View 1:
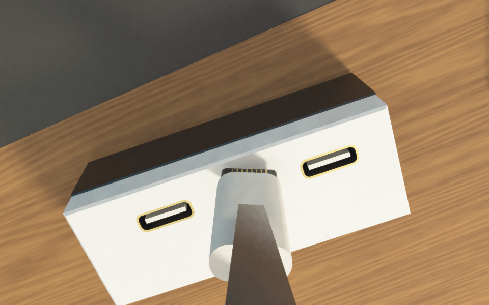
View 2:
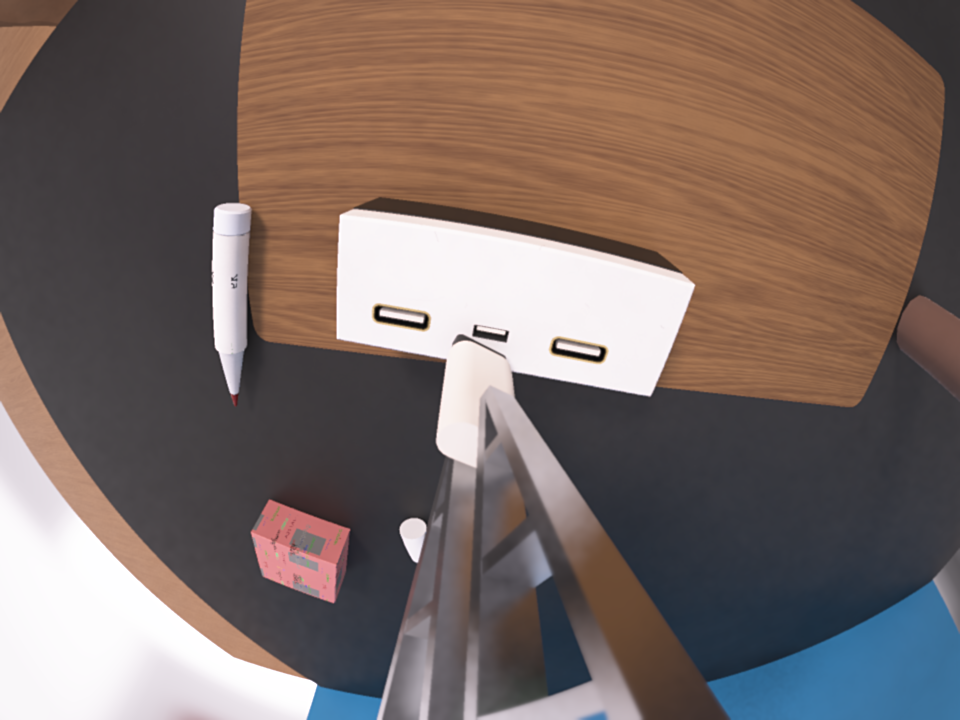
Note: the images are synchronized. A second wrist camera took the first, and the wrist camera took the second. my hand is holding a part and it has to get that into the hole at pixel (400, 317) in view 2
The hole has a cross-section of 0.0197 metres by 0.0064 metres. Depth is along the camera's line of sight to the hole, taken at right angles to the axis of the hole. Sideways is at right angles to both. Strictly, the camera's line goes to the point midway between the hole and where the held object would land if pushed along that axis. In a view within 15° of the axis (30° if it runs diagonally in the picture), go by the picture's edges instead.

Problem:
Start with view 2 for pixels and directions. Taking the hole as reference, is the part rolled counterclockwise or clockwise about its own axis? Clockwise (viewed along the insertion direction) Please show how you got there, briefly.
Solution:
Across its tip, its midline runs from (454, 338) to (503, 363)
Matched to the hole, that would run from (451, 347) to (507, 355)
So it's rolled about 20° clockwise
Final answer: Clockwise
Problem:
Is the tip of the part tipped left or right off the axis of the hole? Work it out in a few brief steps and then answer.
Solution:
Tip at (479, 351)
20 mm back along its center line: (479, 383)
If it were straight, that would be at (474, 382)
The difference has a component of 5.2 px right
At about 3.32 px/mm, that's 5.2 / 3.32 = 1.6 mm
Its tail end leans asin(1.6 / 20) = 5° that way, so its tip points left
Final answer: Left
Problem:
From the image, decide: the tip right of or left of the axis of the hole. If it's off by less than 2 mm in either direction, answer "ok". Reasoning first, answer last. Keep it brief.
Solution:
Tip at (479, 351), hole at (400, 317)
Gap along the axis ≈ 2.6 mm
Pushed straight in, it lands at (480, 347)
Its miss has a component of 85.2 px right
Scale that way ≈ 2.9 px/mm
Offset = 85.2 / 2.9 = 29.4 mm
Final answer: Right
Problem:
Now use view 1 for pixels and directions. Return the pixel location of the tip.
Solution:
(248, 176)
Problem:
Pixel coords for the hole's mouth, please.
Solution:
(329, 161)
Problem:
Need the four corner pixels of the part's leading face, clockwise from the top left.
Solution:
(221, 167), (277, 169), (276, 184), (221, 183)
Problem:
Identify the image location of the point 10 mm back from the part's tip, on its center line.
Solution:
(249, 190)
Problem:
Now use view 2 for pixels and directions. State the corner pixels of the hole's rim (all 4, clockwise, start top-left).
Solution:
(374, 304), (429, 313), (427, 330), (373, 321)
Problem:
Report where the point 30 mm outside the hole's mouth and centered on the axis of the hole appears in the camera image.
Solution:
(374, 360)
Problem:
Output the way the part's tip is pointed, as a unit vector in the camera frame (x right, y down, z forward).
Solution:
[0.00, -0.50, 0.86]
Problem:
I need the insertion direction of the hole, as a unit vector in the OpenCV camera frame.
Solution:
[0.08, -0.49, 0.87]
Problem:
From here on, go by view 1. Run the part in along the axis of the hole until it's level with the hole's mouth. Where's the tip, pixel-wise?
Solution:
(248, 173)
